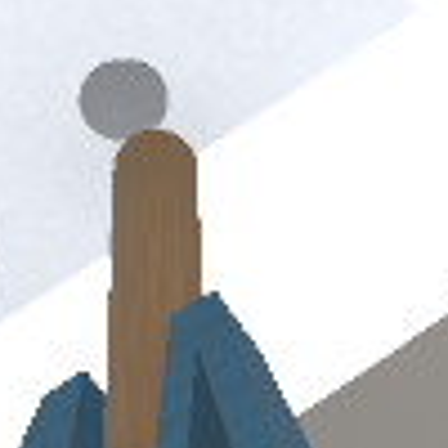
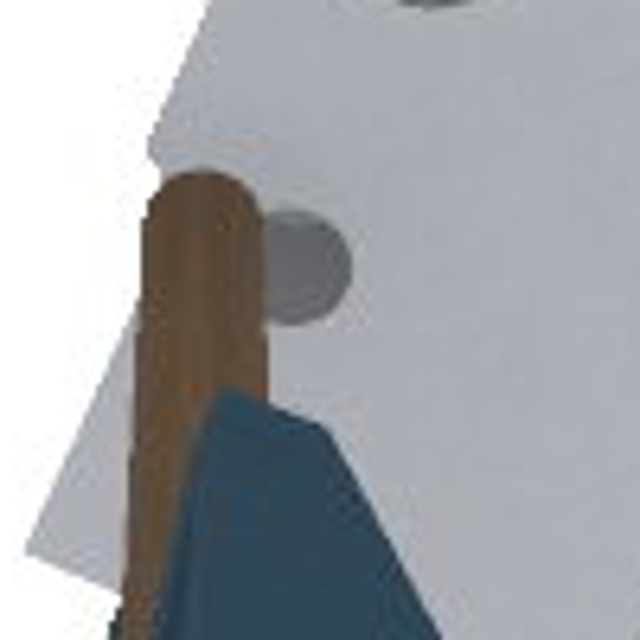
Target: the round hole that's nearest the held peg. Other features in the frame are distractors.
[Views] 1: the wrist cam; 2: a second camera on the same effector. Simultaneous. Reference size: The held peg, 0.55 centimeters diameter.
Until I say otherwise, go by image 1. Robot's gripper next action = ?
Tilt the held peg's tail end 3 deg to the far side, pivoting on its leading end. Shift the held peg 1.7 mm left and 4.3 mm to the near side. Then push it straight in.
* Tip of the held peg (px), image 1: (155, 169)
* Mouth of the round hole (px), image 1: (123, 100)
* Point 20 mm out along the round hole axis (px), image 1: (132, 237)
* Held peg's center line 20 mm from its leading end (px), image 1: (156, 299)
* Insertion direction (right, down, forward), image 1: [-0.03, -0.51, 0.86]
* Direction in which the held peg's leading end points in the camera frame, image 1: [0.00, -0.47, 0.88]
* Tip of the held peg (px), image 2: (202, 226)
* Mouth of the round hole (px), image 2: (289, 267)
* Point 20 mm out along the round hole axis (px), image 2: (273, 443)
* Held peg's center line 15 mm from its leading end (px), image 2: (201, 360)
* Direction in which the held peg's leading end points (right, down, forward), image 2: [0.00, -0.47, 0.88]
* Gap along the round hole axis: 1.6 mm
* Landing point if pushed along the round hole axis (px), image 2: (204, 214)
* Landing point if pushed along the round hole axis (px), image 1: (154, 159)
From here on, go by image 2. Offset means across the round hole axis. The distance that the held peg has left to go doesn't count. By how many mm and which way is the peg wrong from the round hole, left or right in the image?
4.2 mm left
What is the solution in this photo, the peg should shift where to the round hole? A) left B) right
B
